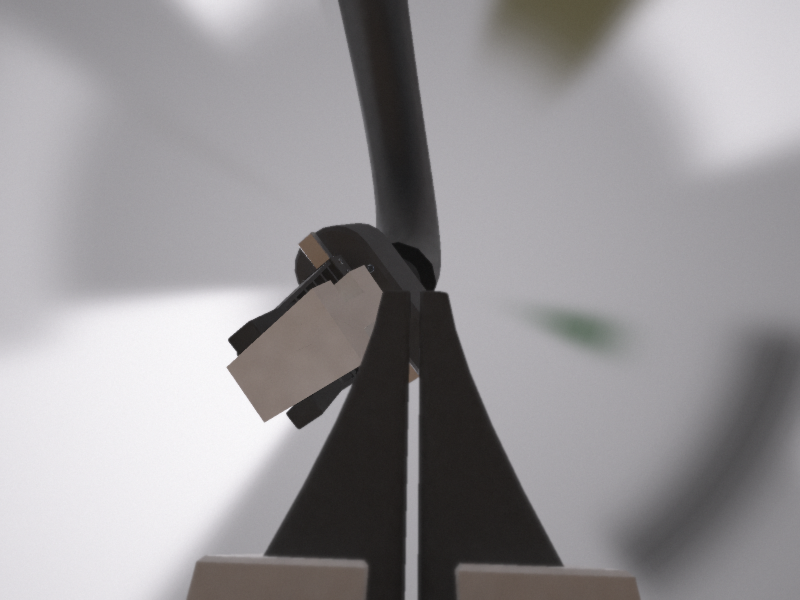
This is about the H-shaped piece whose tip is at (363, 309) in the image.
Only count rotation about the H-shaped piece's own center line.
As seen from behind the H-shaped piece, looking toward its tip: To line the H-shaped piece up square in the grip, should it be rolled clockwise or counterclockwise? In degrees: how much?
4° clockwise
